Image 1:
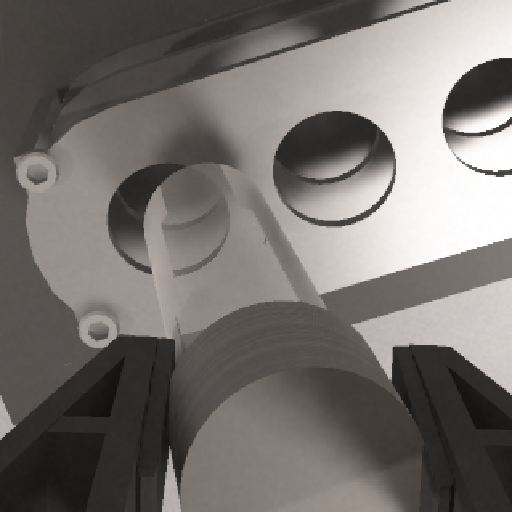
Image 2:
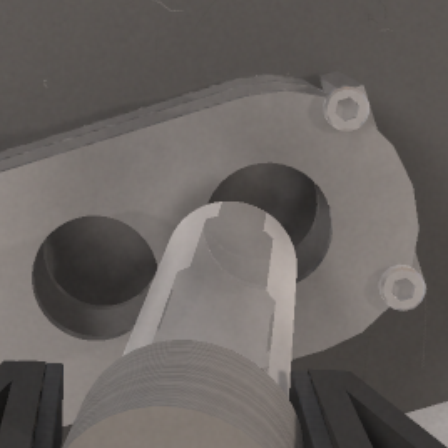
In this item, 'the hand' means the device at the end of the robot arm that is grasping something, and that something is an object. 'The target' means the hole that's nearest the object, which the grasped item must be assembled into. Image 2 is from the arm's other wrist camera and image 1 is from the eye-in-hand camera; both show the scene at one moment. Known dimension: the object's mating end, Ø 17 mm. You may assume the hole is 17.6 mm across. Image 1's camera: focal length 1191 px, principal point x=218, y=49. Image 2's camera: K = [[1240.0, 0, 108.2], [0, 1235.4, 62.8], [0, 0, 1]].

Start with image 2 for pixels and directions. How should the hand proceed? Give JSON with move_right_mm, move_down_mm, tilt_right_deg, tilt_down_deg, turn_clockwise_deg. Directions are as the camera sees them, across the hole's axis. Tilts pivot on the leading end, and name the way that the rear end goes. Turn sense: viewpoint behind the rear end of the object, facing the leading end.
{"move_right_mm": 5.3, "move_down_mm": -3.3, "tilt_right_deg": 7, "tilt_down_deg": -5, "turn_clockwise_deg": 0}
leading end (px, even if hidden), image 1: x=205, y=221
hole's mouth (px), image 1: x=168, y=220
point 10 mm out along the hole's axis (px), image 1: x=166, y=250
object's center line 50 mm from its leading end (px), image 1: x=268, y=386
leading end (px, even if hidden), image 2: x=231, y=261
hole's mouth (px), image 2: x=268, y=226
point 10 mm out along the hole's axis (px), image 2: x=273, y=241
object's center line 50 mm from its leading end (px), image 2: x=192, y=430
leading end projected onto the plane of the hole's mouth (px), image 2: x=228, y=249
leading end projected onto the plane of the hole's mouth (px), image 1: x=205, y=199
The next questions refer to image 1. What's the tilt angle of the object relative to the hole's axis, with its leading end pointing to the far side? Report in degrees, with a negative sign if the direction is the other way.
5
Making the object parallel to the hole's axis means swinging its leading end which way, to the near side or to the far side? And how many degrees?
near side, 5°
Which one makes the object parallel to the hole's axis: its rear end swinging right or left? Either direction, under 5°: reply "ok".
left
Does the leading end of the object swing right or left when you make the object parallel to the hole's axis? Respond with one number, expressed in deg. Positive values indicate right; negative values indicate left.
6
